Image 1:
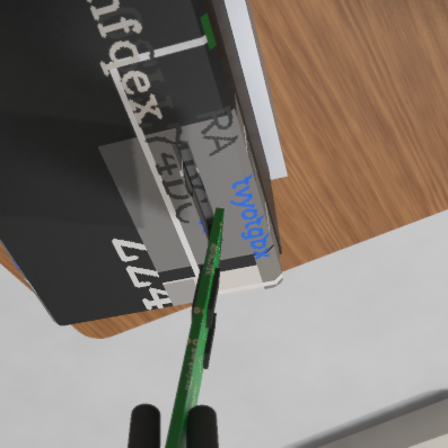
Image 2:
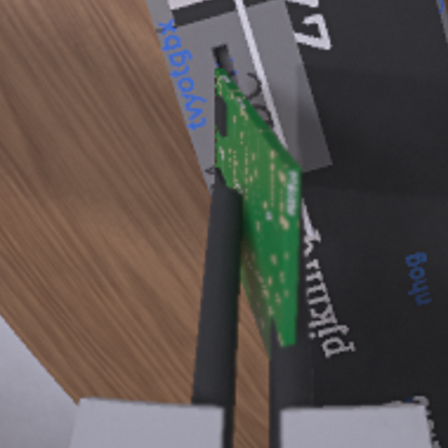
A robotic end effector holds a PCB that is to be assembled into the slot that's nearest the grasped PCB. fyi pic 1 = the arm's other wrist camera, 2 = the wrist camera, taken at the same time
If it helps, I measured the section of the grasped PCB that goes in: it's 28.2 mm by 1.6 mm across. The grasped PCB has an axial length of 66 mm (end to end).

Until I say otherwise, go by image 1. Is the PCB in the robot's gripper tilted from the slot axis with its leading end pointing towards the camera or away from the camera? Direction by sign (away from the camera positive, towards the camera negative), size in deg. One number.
-4

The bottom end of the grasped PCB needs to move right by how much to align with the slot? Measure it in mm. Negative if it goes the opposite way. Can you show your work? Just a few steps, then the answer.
Leading end at (216, 255), slot at (198, 195)
Gap along the axis ≈ 18.6 mm
Pushed straight in, it lands at (213, 195)
Its miss has a component of 15.6 px right
Scale that way ≈ 4.49 px/mm
Offset = 15.6 / 4.49 = 3.5 mm
=> -3.5

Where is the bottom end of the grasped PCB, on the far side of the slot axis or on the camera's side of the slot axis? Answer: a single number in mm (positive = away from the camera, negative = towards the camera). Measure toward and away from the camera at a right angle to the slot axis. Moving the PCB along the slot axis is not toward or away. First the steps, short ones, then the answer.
Image 1: leading end at (216, 255), slot at (198, 195)
Image 2: leading end at (218, 137), slot at (238, 109)
Let g be the gap along the axis, d the offset away from image 1's camera, and s the offset to the right in image 1
s ≈ 3.5 mm
In image 1 it looks 12.1 mm out along the axis: 0.65 g + 0.76 d - 0.01 s = 12.1
In image 2 it looks 6.1 mm out along the axis: 0.29 g - 0.94 d + 0.16 s = 6.1
Solving: g = 18.8 mm, d = -0.1 mm
=> -0.1

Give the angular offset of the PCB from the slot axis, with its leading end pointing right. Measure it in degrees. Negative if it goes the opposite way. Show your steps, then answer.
Leading end at (216, 255)
30 mm back along its center line: (189, 392)
If it were straight, that would be at (222, 389)
The difference has a component of 33.4 px left
At about 6.07 px/mm, that's 33.4 / 6.07 = 5.5 mm
Its back end leans asin(5.5 / 30) = 11° that way, so its leading end points right
=> 11

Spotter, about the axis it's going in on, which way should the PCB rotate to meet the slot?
Counterclockwise

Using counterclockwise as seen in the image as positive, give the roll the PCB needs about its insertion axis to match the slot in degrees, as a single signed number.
18

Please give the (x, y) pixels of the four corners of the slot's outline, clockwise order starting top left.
(171, 146), (186, 142), (221, 239), (208, 242)

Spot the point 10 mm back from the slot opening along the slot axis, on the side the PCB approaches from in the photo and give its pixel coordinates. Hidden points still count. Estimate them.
(198, 226)

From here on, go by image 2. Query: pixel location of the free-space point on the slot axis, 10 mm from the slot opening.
(237, 122)

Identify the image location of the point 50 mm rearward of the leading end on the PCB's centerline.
(264, 233)

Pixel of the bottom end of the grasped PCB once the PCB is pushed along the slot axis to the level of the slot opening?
(223, 109)

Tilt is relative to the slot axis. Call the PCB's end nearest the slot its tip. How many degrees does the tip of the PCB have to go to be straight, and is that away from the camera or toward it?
6°, toward the camera

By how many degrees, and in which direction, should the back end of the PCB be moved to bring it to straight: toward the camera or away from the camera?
6°, away from the camera
